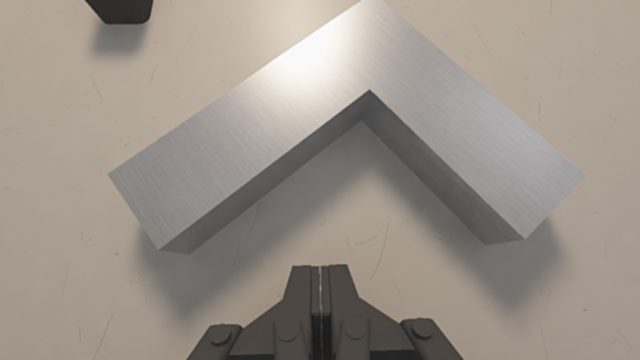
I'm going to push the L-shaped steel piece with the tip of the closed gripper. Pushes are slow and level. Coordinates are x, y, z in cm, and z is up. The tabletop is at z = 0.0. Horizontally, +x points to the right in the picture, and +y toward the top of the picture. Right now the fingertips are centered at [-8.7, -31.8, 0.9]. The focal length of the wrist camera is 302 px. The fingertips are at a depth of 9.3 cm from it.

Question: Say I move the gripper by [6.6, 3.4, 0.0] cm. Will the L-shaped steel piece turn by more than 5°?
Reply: Yes
